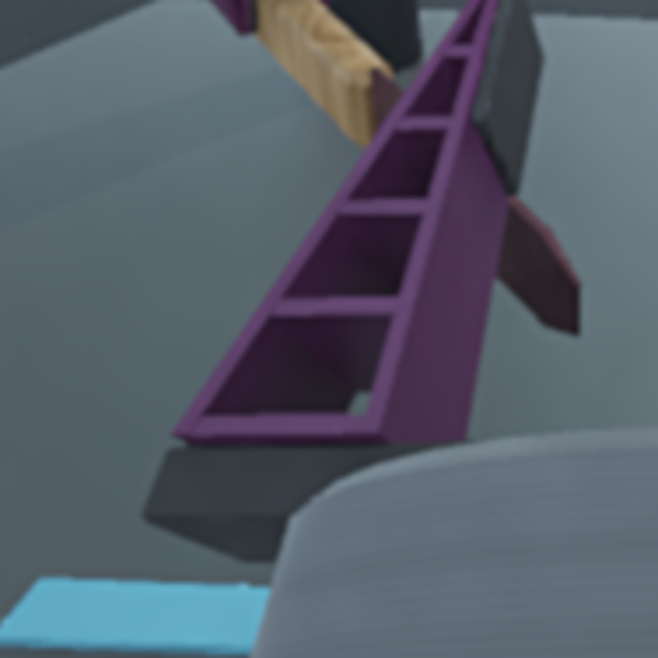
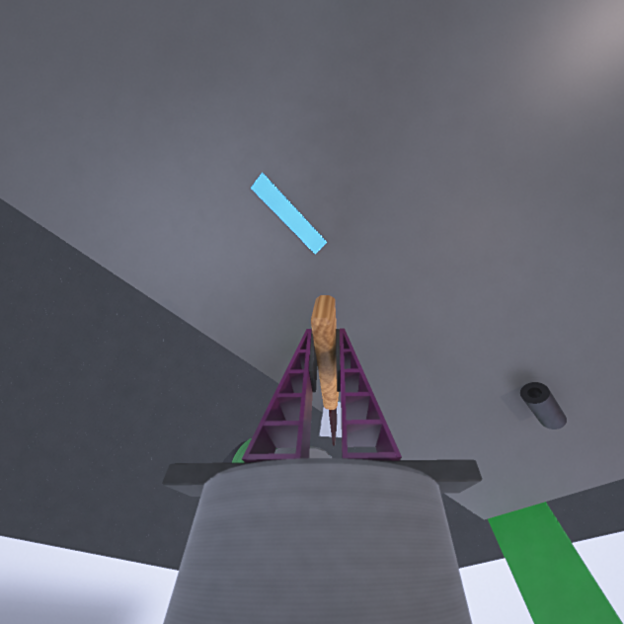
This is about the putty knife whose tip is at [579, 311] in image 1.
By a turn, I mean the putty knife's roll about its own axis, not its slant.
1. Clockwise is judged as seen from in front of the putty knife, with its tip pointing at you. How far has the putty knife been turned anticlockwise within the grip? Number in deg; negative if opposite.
6
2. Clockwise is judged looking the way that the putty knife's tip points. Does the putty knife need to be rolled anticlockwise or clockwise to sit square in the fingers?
Anticlockwise
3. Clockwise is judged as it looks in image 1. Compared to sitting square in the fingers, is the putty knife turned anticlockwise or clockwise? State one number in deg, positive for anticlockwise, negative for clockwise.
6
